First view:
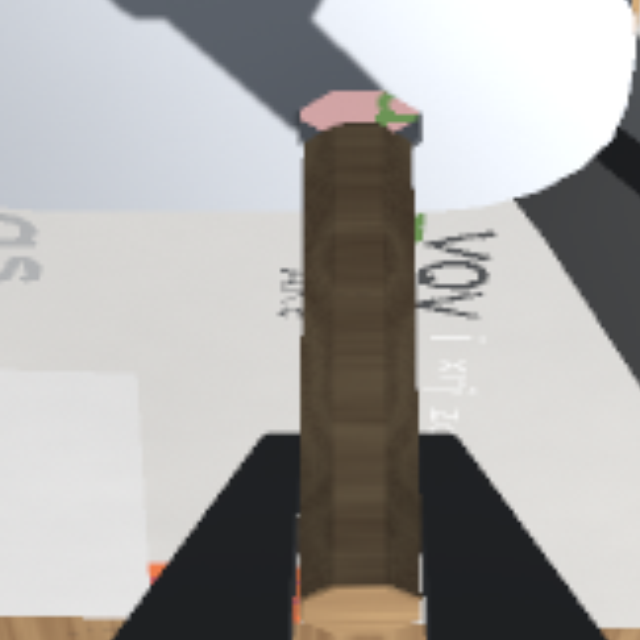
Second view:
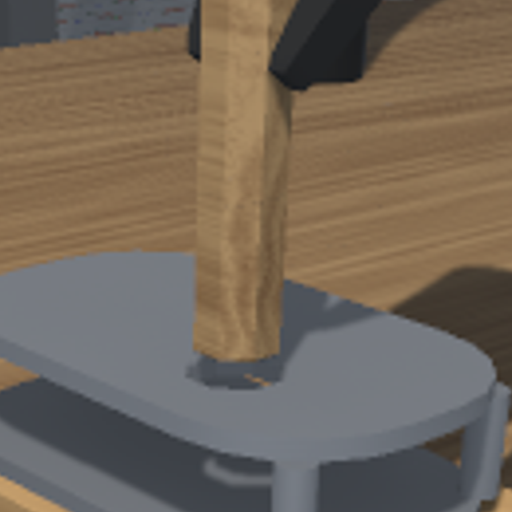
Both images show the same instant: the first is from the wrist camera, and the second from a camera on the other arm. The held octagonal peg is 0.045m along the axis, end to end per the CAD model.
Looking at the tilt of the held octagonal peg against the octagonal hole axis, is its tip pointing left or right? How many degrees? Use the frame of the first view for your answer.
0°
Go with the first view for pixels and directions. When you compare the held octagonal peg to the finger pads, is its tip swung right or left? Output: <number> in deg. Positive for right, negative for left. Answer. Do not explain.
0
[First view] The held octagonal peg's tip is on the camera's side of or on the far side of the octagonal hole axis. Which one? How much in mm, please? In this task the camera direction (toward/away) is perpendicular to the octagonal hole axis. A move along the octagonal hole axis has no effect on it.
0.2 mm to the camera's side
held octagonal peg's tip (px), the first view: (358, 153)
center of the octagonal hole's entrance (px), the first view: (358, 128)
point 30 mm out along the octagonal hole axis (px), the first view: (358, 418)
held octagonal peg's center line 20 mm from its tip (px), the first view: (358, 343)
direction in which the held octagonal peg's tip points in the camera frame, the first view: [0.00, -0.85, 0.52]
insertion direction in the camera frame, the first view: [0.00, -0.85, 0.52]
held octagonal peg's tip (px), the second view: (236, 347)
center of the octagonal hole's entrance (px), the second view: (235, 371)
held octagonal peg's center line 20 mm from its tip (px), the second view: (243, 170)
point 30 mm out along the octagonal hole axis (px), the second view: (243, 102)
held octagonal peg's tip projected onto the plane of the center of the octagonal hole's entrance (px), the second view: (235, 370)
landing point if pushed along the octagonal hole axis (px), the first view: (358, 127)
